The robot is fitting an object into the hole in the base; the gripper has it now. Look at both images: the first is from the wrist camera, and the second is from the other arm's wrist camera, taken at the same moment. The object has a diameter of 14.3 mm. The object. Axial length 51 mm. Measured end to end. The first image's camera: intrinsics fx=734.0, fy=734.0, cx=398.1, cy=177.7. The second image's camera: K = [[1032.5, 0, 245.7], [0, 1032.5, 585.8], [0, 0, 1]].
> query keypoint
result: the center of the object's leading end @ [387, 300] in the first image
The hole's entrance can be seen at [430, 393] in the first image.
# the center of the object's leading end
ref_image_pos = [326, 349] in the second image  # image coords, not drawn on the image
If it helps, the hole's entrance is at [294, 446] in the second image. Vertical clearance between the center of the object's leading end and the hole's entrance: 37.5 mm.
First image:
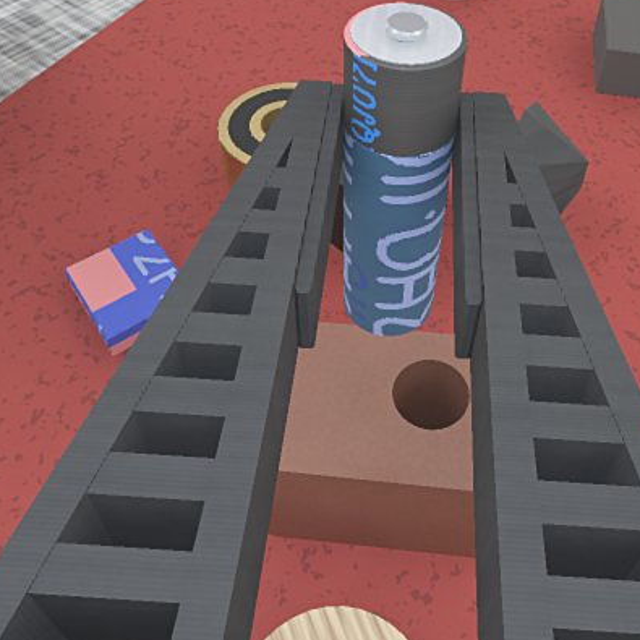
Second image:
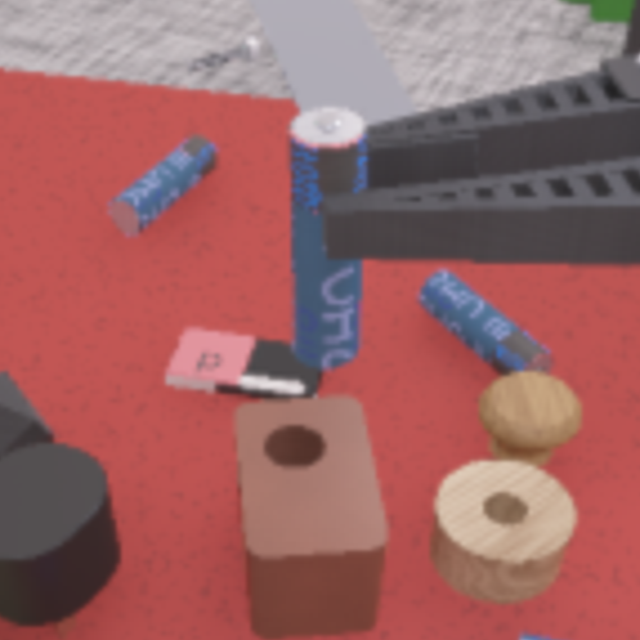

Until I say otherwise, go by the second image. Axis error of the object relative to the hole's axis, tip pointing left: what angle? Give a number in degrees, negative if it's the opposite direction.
-1.4
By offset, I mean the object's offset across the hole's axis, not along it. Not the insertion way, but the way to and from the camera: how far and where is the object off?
8 mm too close to the camera
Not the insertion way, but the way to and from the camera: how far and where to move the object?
8 mm farther from the camera
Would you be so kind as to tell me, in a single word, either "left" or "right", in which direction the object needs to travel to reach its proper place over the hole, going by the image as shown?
left
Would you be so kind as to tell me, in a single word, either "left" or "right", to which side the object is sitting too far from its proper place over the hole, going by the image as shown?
right
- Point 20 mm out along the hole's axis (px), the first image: [437, 337]
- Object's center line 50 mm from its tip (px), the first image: [406, 31]
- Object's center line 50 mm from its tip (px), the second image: [328, 125]
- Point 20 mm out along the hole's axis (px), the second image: [295, 385]
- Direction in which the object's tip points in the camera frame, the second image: [0.05, 0.63, 0.78]
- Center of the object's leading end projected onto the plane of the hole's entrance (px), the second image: [321, 470]
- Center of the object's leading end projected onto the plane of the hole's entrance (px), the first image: [383, 415]
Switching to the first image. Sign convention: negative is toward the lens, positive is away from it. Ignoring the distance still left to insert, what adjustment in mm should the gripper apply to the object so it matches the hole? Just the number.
6
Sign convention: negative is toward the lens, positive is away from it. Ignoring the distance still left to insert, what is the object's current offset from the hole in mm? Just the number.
-6
